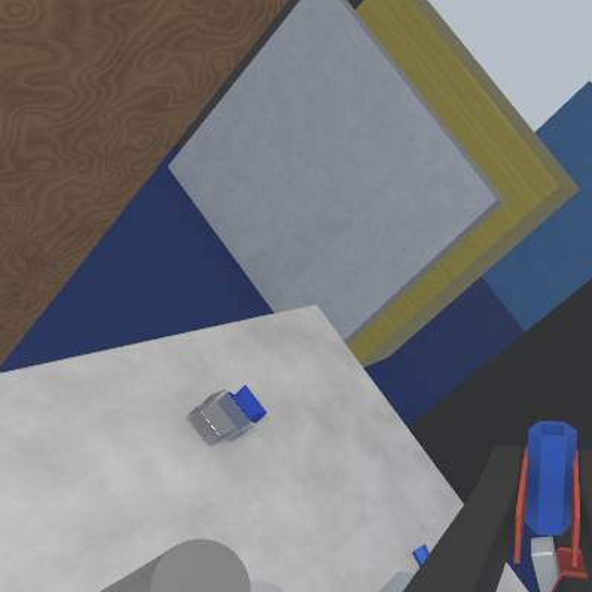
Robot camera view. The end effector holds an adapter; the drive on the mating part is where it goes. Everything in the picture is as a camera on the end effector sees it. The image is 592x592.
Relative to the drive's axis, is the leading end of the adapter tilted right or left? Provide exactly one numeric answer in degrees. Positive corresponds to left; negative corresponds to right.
14

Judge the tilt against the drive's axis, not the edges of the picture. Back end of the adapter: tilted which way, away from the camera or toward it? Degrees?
Away from the camera, 15°

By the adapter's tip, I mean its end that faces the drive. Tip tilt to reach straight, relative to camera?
15° away from the camera.

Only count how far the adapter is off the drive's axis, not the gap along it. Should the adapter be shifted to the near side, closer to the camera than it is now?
Yes

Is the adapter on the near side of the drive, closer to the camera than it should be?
No
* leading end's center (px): (548, 523)
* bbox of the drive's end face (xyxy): [532, 536, 551, 553]
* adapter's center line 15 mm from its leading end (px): (550, 476)
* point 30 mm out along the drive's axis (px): (524, 469)
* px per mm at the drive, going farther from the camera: 2.9
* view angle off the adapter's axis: 58 degrees

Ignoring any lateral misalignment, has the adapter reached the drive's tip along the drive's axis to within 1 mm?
no
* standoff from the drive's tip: 6.2 mm
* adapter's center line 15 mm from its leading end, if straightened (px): (540, 486)
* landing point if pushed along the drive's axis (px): (551, 538)
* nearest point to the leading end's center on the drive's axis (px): (538, 530)
